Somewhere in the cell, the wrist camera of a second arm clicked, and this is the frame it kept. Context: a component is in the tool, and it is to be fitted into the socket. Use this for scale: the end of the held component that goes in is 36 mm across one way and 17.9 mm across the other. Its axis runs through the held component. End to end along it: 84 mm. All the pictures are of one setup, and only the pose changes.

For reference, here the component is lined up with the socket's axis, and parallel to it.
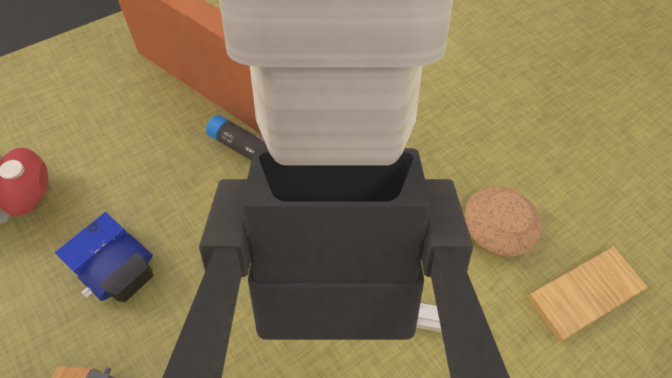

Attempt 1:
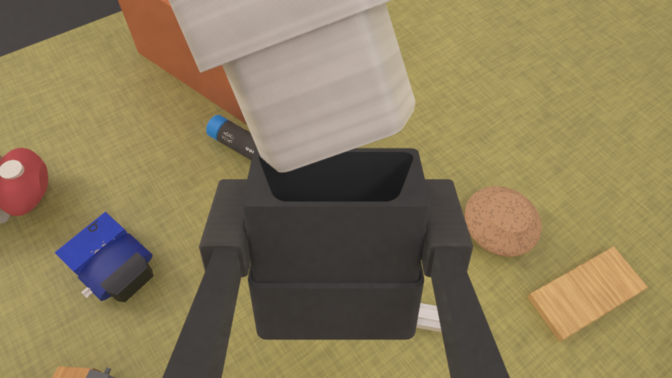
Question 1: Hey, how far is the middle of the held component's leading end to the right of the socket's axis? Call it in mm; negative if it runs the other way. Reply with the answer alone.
+1

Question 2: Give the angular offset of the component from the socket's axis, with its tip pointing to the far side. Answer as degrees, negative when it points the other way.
-19.9
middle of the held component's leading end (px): [339, 143]
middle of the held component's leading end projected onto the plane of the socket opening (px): [339, 185]

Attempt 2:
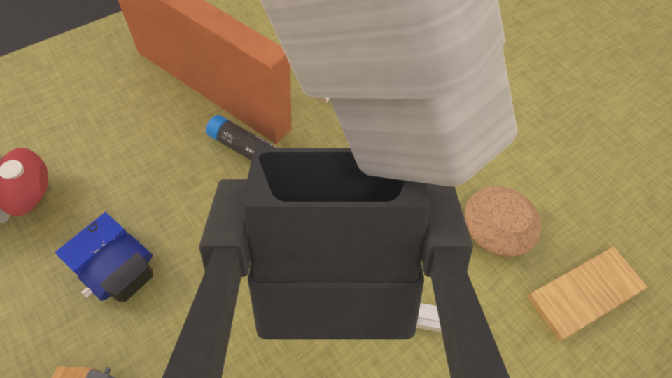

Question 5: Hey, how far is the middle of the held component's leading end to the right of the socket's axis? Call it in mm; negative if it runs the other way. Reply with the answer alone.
+19
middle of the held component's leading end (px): [425, 154]
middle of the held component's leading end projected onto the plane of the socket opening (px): [422, 176]

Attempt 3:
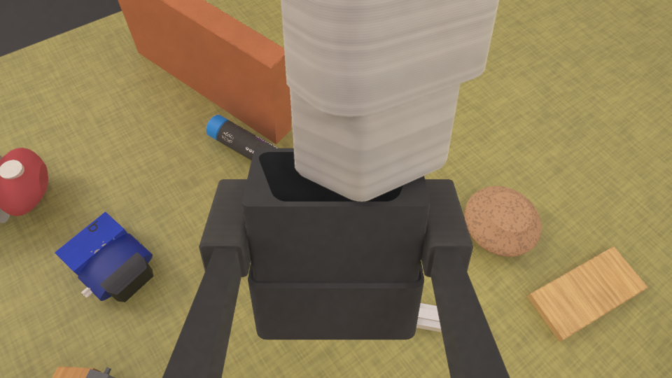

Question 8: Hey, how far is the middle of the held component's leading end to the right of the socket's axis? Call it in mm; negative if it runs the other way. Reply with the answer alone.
+10

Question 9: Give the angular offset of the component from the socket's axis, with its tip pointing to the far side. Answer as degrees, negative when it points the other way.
0.0
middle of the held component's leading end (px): [381, 164]
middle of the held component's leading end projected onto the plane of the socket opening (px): [380, 172]

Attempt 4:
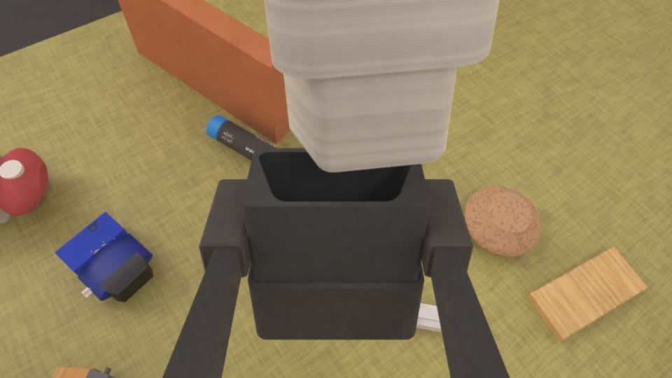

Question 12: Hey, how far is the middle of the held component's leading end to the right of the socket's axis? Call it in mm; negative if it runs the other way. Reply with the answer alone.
+8

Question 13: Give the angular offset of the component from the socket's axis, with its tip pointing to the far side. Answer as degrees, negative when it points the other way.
+2.1
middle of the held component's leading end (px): [375, 143]
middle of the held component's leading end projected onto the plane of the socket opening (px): [373, 175]
